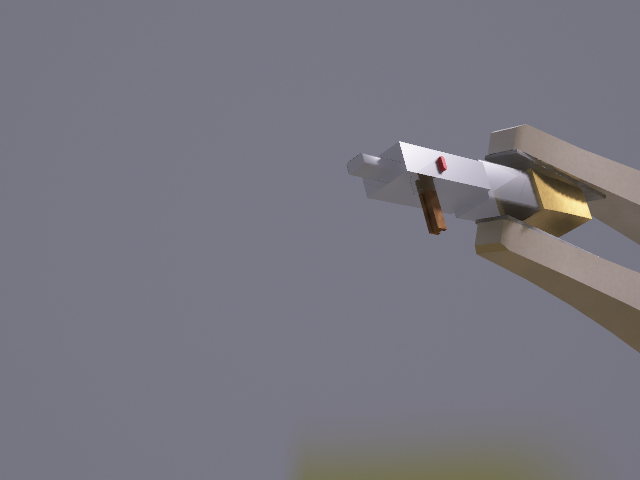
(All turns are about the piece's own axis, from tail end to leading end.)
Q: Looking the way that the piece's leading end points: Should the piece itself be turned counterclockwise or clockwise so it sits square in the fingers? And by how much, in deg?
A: Counterclockwise, 20.9 degrees
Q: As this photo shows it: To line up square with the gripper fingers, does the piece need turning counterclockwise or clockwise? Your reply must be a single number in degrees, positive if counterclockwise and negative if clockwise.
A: -20.9
